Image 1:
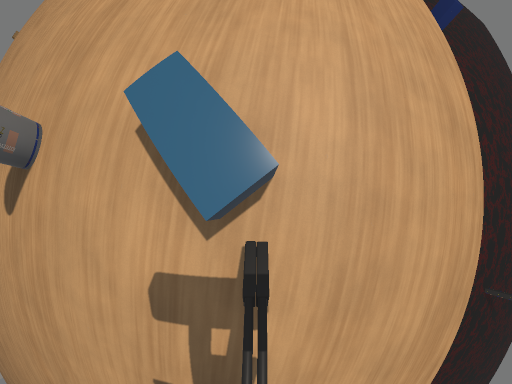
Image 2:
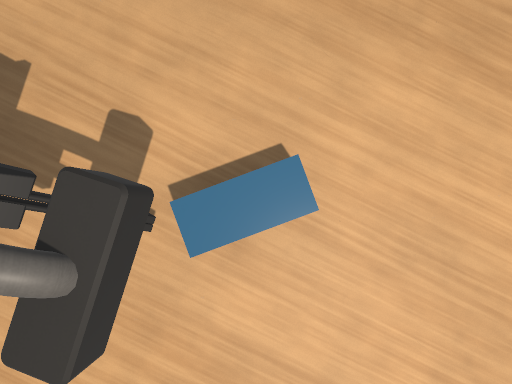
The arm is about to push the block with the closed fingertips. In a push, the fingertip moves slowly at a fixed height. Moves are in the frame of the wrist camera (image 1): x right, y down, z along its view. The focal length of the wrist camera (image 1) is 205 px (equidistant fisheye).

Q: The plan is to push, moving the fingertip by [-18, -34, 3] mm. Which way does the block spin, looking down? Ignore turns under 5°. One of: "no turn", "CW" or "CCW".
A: no turn
